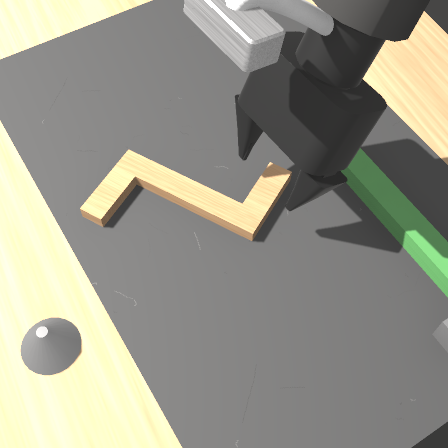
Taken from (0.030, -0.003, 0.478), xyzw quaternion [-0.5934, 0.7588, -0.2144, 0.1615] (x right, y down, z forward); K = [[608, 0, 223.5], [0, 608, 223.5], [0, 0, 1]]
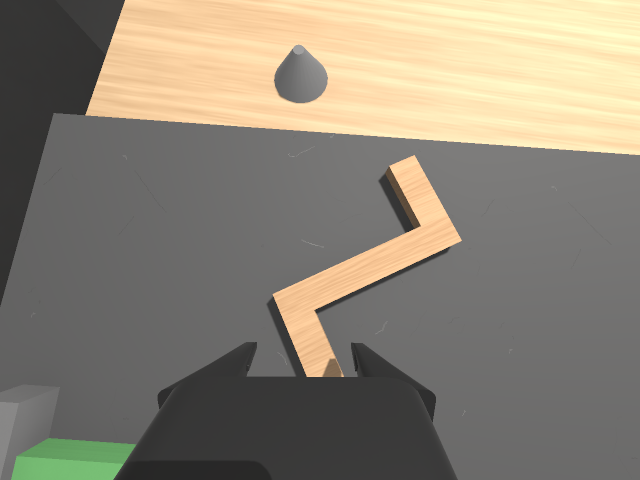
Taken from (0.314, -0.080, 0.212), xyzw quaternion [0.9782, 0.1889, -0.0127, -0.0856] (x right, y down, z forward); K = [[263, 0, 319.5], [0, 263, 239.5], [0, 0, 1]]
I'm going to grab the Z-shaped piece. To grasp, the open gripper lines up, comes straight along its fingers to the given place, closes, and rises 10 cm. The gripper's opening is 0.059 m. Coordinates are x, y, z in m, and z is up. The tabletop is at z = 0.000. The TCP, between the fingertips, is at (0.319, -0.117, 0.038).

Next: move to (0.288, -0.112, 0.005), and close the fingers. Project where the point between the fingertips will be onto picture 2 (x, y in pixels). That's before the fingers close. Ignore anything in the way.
(270, 312)

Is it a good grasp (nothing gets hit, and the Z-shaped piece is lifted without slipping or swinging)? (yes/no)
no

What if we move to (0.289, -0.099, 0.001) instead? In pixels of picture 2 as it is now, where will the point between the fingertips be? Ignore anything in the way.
(280, 296)

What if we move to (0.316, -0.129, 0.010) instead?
(295, 350)

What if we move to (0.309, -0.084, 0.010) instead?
(309, 288)

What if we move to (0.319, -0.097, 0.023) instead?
(316, 311)

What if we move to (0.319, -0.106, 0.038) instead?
(309, 327)

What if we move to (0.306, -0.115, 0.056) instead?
(282, 339)
